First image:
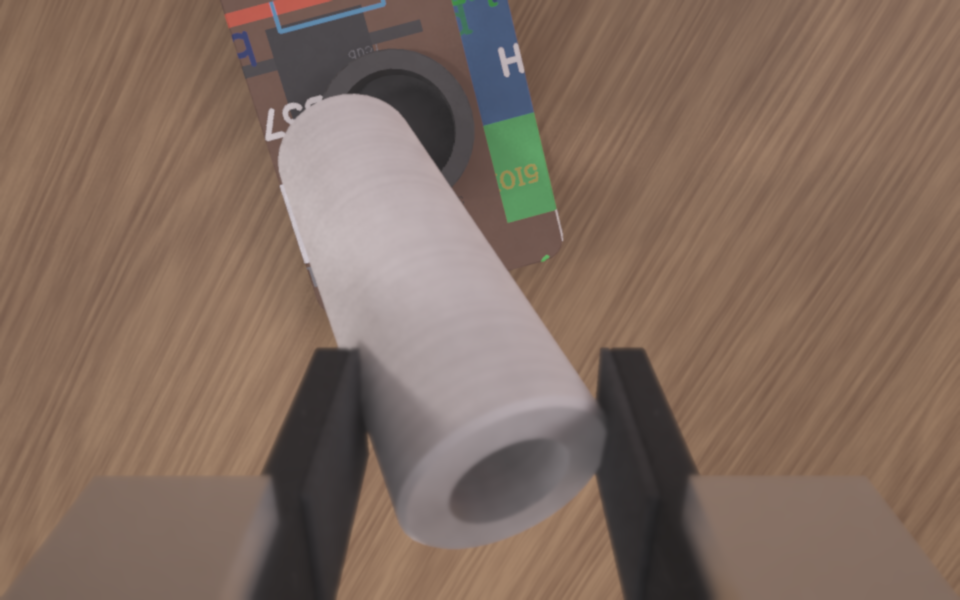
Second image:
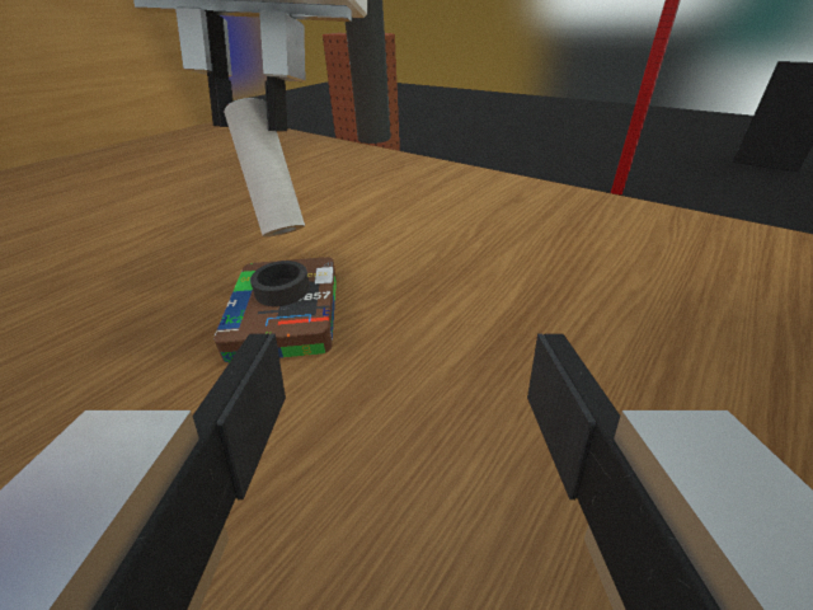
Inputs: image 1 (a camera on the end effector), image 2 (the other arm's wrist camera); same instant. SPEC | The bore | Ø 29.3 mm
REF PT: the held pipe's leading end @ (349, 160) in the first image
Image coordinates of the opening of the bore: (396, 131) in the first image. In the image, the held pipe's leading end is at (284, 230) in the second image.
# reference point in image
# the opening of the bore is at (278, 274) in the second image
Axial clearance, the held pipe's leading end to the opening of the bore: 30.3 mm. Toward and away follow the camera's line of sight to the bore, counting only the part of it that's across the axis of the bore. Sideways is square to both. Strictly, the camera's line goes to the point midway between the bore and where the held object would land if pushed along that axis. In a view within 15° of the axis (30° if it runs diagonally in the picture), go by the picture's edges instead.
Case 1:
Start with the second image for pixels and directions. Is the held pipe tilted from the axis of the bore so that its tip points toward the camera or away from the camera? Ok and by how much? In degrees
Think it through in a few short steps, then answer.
If it were straight, the held pipe would be seen about 65° from end-on
It's seen about 99° from end-on
Its tail end leans 99 - 65 = 34° away from the camera, so its tip points toward the camera
Answer: Toward, 34°

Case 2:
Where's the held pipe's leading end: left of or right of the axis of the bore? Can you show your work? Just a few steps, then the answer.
Tip at (284, 230), bore at (278, 274)
Gap along the axis ≈ 30.3 mm
Pushed straight in, it lands at (293, 269)
Its miss has a component of 15.3 px right
Scale that way ≈ 1.48 px/mm
Offset = 15.3 / 1.48 = 10.3 mm
Answer: Right

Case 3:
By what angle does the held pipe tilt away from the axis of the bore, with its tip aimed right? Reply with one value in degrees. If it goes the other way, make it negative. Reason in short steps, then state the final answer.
Tip at (284, 230)
50 mm back along its center line: (261, 155)
If it were straight, that would be at (265, 153)
The difference has a component of 4.4 px left
At about 1.68 px/mm, that's 4.4 / 1.68 = 2.6 mm
Its tail end leans asin(2.6 / 50) = 3° that way, so its tip points right
Answer: 3

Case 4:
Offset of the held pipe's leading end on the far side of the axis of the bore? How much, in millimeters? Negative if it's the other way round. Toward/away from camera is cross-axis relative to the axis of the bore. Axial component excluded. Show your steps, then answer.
Tip at (284, 230), bore at (278, 274)
Gap along the axis ≈ 30.3 mm
Pushed straight in, it lands at (293, 269)
Its miss has a component of 1.5 px away from the camera
Scale that way ≈ 0.73 px/mm
Offset = 1.5 / 0.73 = 2.1 mm
Answer: 2.1

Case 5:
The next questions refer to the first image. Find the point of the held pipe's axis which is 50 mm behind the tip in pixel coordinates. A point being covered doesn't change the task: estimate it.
(428, 318)

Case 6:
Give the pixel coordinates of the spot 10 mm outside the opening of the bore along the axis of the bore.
(393, 129)

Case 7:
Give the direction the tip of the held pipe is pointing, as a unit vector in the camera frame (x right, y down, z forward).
[-0.37, -0.62, 0.69]

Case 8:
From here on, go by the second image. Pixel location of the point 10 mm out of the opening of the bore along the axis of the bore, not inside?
(275, 262)

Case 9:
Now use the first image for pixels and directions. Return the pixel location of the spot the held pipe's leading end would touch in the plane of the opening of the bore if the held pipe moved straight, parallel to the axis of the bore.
(364, 159)
